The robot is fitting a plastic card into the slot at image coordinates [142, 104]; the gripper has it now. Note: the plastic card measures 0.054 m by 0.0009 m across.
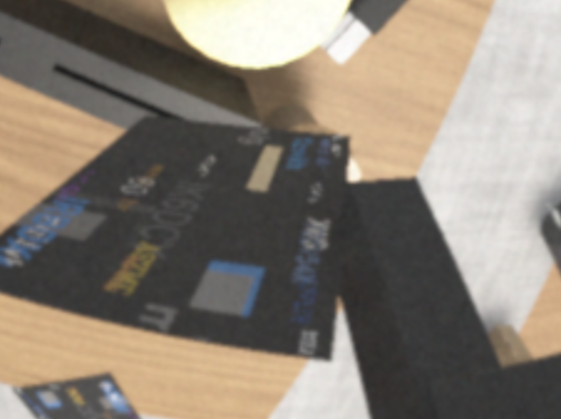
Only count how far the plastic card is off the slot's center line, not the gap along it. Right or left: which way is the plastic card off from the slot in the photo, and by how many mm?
Right, 27 mm

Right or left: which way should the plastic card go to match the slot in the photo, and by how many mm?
Left, 27 mm

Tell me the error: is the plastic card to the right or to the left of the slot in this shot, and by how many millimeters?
To the right, 27 millimeters

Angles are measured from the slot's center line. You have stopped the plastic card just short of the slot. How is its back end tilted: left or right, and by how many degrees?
Left, 17°

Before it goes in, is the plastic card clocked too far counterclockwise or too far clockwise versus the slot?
counterclockwise

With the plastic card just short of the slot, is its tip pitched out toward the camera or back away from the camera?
Back away from the camera

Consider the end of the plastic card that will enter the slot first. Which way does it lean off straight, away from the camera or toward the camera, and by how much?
Away from the camera, 10°

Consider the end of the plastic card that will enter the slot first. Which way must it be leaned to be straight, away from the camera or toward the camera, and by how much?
Toward the camera, 10°
